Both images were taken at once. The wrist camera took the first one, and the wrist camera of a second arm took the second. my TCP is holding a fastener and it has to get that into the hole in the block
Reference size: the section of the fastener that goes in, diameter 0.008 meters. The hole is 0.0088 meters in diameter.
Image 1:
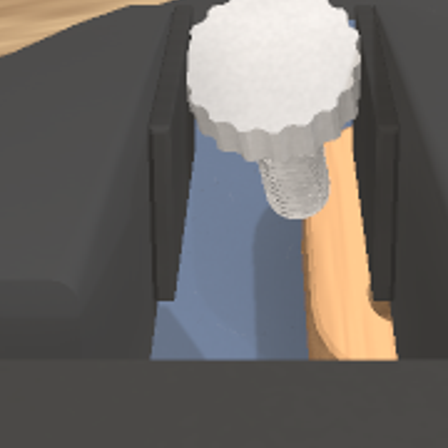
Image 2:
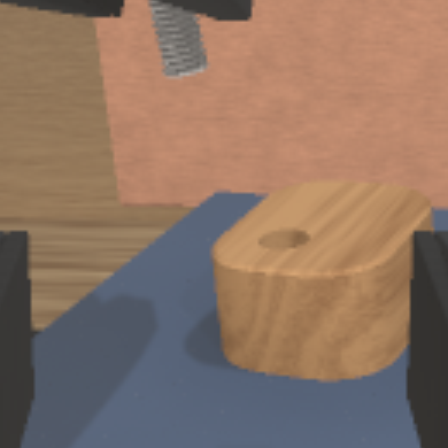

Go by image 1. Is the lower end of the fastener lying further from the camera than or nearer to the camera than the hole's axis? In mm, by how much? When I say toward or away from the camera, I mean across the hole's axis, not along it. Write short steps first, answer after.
Image 1: tip at (298, 191), hole at (398, 293)
Image 2: tip at (187, 71), hole at (284, 239)
Let g be the gap along the axis, d the offset away from image 1's camera, and s the offset to the right in image 1
s ≈ -14.1 mm
In image 1 it looks 9.4 mm out along the axis: 0.46 g + 0.89 d + 0.08 s = 9.4
In image 2 it looks 29.6 mm out along the axis: 0.92 g + 0.31 d - 0.23 s = 29.6
Solving: g = 29.9 mm, d = -3.6 mm
So: 3.6 mm nearer

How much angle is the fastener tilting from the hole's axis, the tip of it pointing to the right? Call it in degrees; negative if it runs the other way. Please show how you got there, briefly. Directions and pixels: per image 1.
Tip at (298, 191)
20 mm back along its center line: (278, 97)
If it were straight, that would be at (301, 95)
The difference has a component of 22.0 px to the left
At about 9.11 px/mm, that's 22.0 / 9.11 = 2.4 mm
Its rear end leans asin(2.4 / 20) = 7° that way, so its tip points to the right
So: 7
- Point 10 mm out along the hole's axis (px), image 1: (404, 258)
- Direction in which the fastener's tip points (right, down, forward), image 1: [0.12, 0.67, 0.73]
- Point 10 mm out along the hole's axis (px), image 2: (278, 184)
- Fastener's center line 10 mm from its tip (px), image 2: (173, 13)
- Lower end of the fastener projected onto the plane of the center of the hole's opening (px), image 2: (206, 234)
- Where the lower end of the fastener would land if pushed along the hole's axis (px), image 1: (295, 304)

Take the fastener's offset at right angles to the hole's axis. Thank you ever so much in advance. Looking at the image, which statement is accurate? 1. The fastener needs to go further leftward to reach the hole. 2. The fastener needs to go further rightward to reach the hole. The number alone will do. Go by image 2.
2
